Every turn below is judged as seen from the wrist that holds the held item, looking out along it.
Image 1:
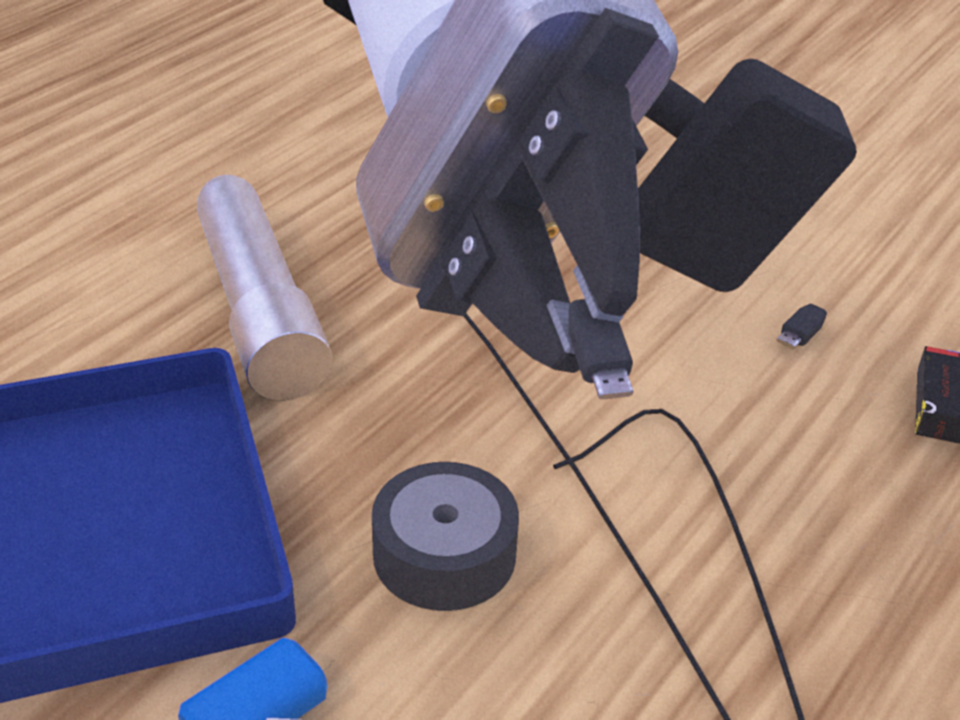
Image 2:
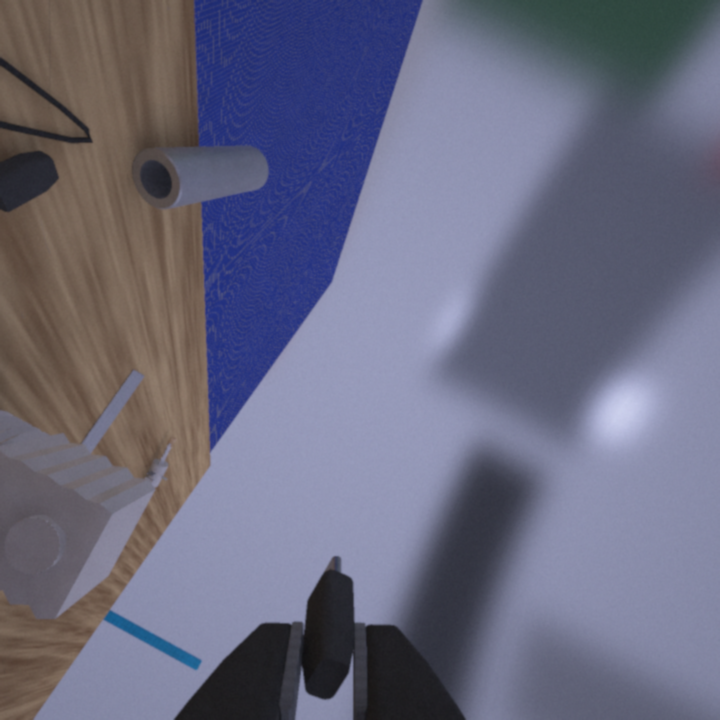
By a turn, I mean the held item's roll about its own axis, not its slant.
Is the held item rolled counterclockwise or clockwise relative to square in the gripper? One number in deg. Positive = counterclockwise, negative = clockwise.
-26
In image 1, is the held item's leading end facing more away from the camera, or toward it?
Toward
